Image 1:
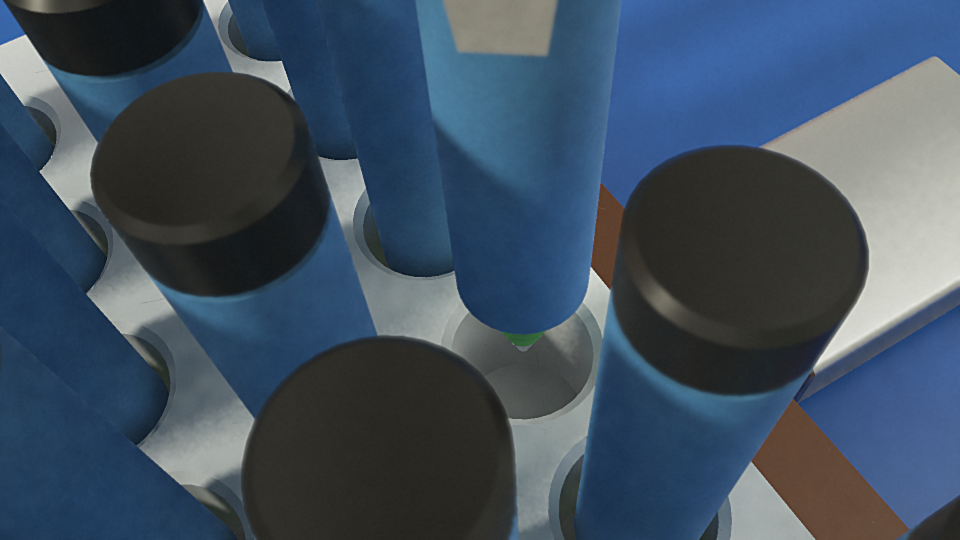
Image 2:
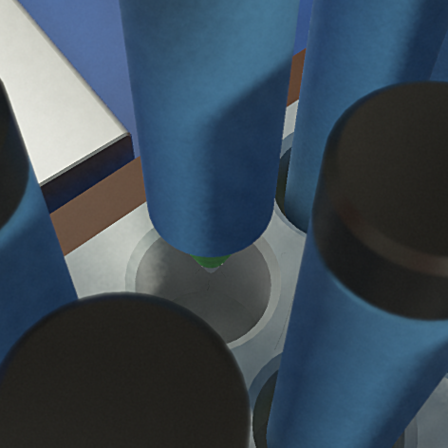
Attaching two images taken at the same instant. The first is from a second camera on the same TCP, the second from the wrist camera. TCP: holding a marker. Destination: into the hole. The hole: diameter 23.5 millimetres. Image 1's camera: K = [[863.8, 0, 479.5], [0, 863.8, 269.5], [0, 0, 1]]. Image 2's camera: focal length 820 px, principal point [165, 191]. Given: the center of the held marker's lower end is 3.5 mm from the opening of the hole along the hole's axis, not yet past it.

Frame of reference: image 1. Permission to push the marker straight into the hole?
Yes. It's lined up and straight, so guide it straight in.
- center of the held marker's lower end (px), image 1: [523, 346]
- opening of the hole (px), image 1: [521, 347]
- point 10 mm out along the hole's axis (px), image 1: [521, 319]
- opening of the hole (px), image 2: [202, 278]
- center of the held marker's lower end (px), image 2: [210, 267]
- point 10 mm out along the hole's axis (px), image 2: [202, 252]
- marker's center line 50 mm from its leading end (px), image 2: [209, 78]
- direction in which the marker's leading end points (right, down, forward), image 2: [0.05, 0.52, 0.85]
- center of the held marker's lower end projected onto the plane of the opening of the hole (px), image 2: [210, 276]
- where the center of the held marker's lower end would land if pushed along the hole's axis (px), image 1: [523, 355]

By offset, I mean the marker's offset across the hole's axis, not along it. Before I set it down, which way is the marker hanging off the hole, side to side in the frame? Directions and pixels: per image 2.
Right

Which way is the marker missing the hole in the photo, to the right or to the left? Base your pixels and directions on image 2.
It's missing it to the right.
